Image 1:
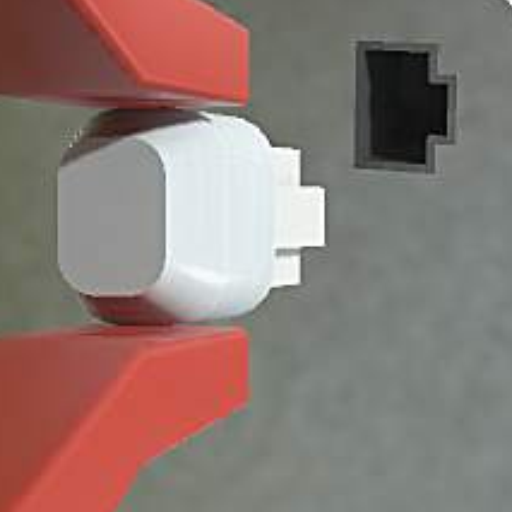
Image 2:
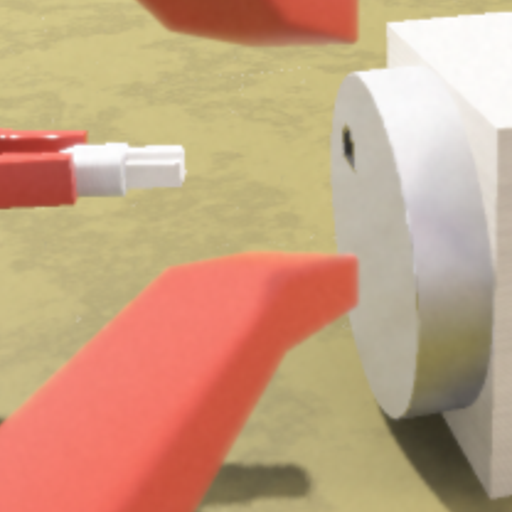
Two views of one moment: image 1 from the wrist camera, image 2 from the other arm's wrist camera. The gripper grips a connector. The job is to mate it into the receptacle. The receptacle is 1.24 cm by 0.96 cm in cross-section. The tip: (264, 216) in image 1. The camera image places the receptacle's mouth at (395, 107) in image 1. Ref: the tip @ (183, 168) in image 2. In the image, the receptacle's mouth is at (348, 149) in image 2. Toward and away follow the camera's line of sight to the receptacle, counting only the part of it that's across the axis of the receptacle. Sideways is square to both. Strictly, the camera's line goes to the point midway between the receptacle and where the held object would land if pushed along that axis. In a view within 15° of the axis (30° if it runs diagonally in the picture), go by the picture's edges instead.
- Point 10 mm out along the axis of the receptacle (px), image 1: (369, 119)
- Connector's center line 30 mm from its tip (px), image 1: (137, 216)
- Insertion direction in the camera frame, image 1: [0.38, -0.19, 0.91]
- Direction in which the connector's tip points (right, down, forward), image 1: [0.35, 0.00, 0.94]
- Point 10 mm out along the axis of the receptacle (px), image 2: (313, 153)
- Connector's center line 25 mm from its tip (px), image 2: (90, 170)
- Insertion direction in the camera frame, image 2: [0.98, -0.11, 0.18]
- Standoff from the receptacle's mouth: 46.1 mm
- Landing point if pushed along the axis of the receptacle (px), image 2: (351, 148)
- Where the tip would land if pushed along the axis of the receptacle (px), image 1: (406, 138)
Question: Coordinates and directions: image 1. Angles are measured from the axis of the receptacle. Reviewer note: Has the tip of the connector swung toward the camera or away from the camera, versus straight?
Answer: The tip has swung 7° away from the camera.
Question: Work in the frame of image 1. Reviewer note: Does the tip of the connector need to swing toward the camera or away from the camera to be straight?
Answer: The tip needs to swing 7° toward the camera.
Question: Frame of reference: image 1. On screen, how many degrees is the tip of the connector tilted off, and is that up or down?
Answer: 9°, down
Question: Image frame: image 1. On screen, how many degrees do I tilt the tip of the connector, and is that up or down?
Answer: 9°, up
